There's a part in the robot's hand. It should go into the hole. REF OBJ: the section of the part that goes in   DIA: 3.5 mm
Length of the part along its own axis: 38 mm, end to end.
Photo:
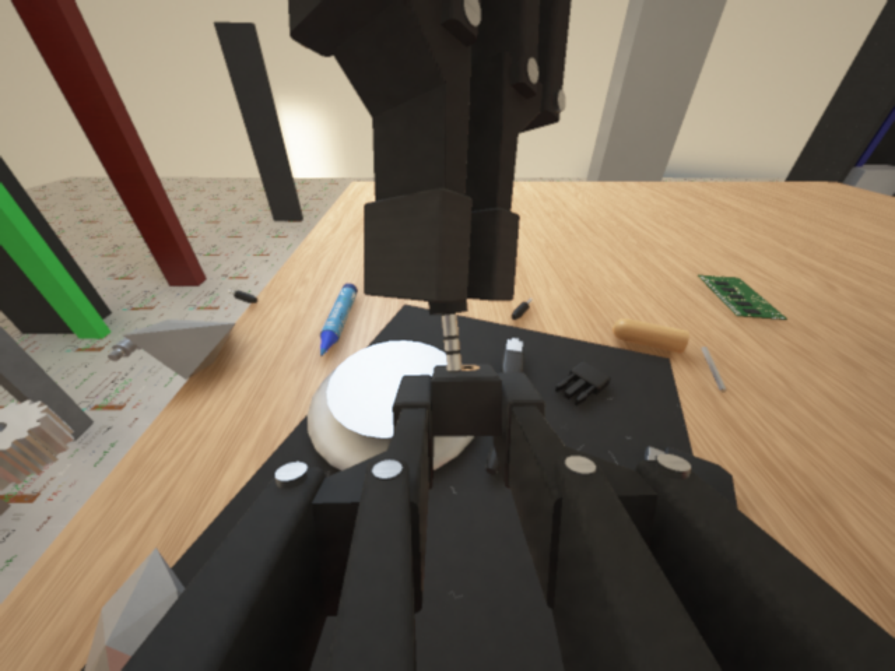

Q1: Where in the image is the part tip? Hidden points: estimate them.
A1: [454, 371]
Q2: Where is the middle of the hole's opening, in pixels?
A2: [467, 367]
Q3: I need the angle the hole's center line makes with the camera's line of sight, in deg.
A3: 79 degrees
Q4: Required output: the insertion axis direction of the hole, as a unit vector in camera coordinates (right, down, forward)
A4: [0.01, 0.99, 0.10]
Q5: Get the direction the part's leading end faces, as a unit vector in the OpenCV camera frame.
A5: [0.10, 0.99, 0.01]
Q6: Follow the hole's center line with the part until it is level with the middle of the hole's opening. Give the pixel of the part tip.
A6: [454, 385]
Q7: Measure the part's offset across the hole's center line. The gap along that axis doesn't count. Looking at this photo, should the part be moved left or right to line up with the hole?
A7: It should be moved right.
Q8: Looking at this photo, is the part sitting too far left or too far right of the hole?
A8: It's sitting too far left.
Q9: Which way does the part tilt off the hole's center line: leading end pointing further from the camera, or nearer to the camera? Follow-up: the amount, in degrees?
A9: Can't tell exactly from this view: probably between 27 degrees nearer and 2 degrees further. A closer look or another angle would help.
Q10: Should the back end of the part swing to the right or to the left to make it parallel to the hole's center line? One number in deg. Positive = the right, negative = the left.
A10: 5
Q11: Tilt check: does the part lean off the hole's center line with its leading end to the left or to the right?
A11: right
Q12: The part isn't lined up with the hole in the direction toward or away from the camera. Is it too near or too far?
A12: Too near
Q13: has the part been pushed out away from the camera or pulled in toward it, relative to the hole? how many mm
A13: pulled in toward the camera, 21 mm
